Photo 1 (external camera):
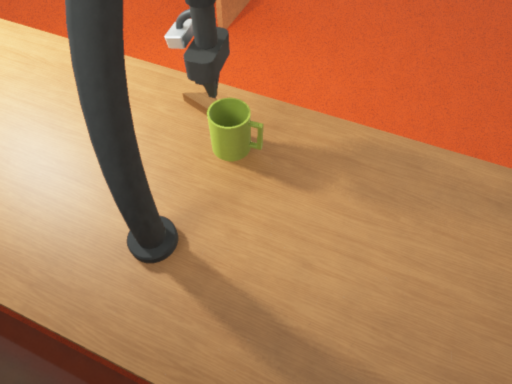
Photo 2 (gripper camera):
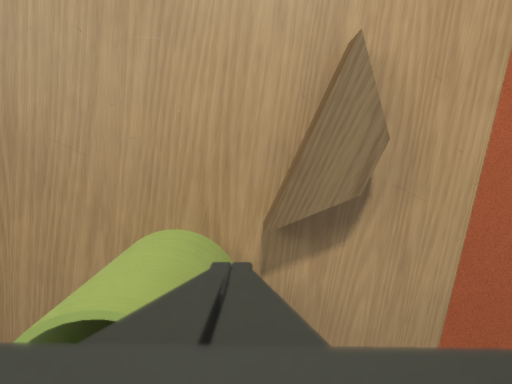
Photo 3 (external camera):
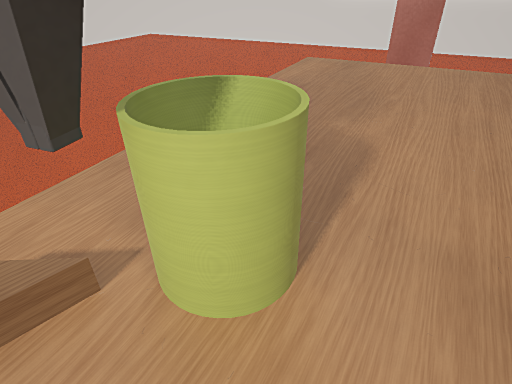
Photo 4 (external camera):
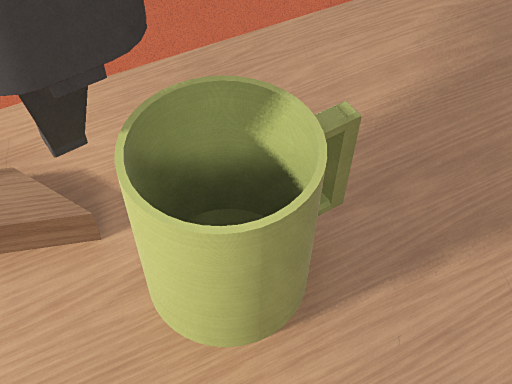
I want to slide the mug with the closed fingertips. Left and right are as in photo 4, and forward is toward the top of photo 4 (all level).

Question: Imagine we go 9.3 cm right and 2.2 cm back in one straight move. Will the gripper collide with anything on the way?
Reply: Yes
